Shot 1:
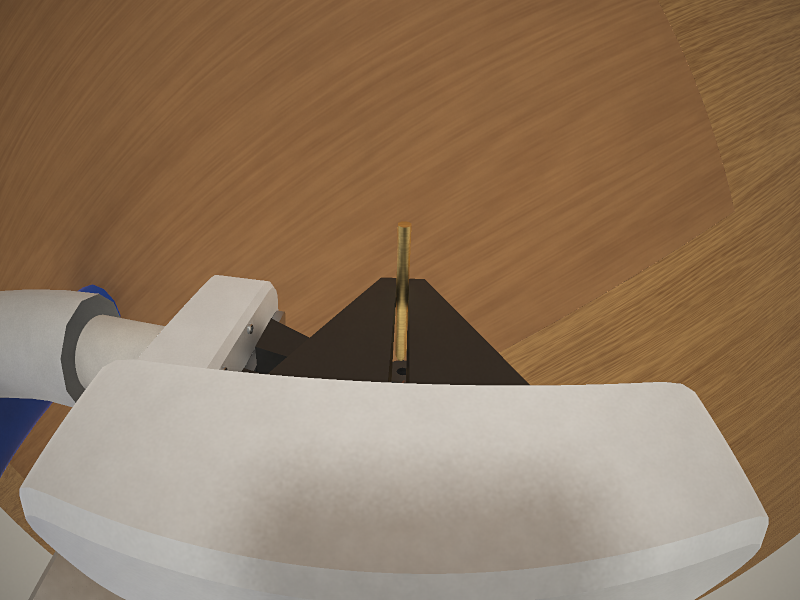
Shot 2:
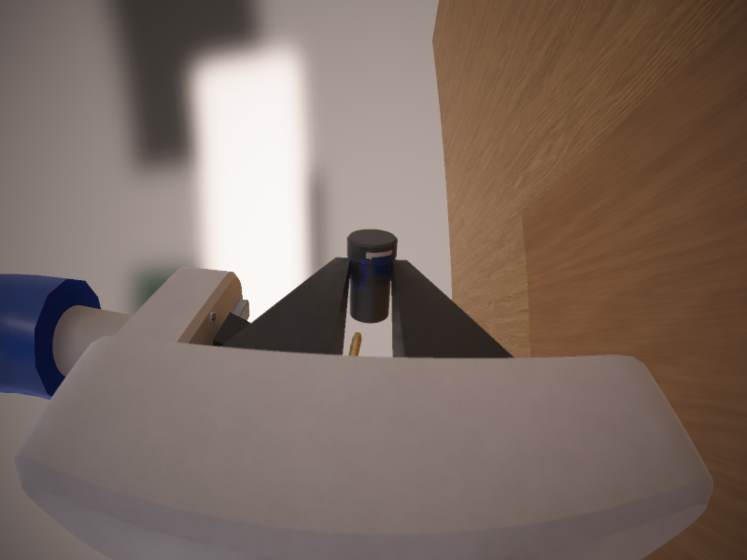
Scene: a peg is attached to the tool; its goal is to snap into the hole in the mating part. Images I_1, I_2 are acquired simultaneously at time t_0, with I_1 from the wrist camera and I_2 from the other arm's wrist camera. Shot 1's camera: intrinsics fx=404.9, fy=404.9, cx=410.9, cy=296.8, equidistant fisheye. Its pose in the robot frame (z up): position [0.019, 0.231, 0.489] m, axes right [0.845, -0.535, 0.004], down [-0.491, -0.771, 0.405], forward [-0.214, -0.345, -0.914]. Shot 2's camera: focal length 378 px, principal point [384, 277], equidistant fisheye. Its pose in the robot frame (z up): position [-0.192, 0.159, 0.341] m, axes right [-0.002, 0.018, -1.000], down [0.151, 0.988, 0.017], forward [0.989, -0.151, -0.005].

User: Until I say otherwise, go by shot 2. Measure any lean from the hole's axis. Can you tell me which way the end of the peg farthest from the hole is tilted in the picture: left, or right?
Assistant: Left
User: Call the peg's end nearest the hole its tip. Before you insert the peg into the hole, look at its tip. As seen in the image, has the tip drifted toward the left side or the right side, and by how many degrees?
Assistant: The right side, 9 degrees
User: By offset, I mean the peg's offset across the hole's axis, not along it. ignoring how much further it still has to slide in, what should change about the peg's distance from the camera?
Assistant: make it farther
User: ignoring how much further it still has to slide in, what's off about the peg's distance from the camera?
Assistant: it's too close
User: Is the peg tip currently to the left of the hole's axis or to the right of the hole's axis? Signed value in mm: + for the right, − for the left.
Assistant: -4
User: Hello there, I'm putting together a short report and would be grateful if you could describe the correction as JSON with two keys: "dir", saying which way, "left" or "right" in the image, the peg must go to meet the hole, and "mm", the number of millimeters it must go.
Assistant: {"dir": "right", "mm": 4}
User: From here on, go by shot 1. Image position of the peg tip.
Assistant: [400, 358]
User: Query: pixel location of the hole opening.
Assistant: [402, 371]
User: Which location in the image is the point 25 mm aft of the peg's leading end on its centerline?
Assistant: [401, 310]
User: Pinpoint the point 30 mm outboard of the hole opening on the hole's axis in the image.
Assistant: [405, 310]
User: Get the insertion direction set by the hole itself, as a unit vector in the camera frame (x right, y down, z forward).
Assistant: [-0.04, 0.89, 0.46]
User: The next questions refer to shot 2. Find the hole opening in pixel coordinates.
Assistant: [369, 312]
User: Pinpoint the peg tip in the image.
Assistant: [357, 333]
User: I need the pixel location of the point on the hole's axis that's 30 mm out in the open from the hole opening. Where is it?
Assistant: [367, 368]
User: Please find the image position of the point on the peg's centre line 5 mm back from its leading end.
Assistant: [355, 343]
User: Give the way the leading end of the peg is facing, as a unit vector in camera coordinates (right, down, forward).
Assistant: [0.21, -0.88, -0.42]
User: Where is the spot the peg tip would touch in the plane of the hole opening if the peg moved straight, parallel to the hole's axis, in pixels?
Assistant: [358, 313]
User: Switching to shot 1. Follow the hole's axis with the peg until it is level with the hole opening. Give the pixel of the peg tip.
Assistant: [399, 377]
